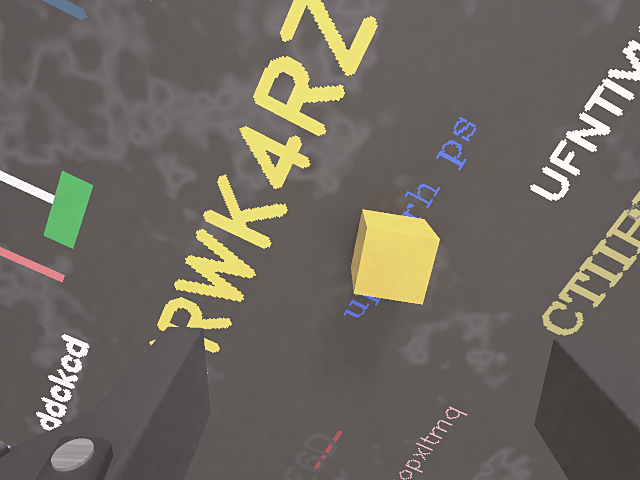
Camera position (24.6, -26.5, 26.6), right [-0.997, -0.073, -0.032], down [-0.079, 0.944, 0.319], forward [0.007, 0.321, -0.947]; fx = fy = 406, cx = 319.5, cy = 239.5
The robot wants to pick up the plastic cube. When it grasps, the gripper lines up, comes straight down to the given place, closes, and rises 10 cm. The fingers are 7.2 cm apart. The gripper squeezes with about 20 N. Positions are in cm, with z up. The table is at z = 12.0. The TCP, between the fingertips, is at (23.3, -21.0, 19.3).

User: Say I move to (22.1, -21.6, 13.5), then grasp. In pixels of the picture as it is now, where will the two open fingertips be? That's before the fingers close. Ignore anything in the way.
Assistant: (288, 256) and (497, 261)

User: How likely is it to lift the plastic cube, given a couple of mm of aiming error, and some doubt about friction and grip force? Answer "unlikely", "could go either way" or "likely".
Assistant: likely

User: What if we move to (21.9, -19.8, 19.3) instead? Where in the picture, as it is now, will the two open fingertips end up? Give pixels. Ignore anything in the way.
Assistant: (269, 424) and (591, 435)

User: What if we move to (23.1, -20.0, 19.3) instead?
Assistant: (215, 412) and (539, 423)

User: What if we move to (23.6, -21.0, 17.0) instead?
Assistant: (217, 319) and (486, 327)
